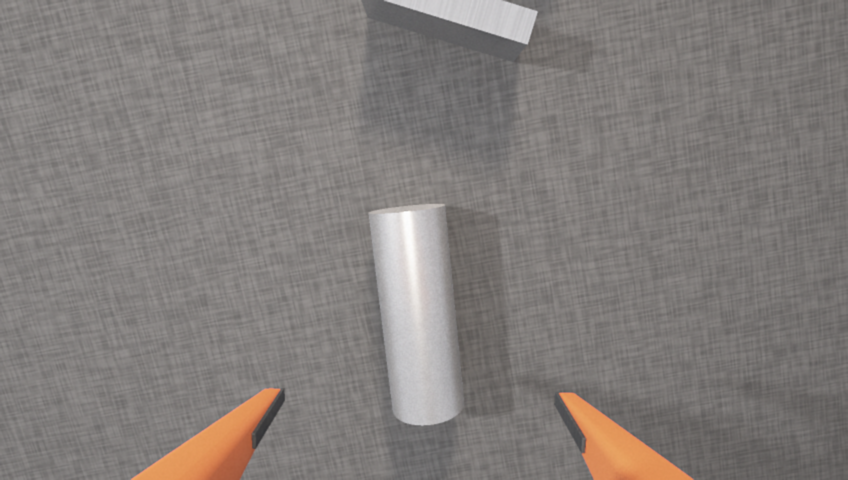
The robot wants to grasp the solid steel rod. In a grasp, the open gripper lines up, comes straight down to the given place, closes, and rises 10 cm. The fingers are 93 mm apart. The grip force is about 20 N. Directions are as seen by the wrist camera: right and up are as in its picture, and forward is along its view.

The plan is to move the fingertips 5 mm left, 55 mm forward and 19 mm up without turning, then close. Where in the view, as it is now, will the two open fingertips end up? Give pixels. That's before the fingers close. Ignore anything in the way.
(309, 313) and (508, 316)

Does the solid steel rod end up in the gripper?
No
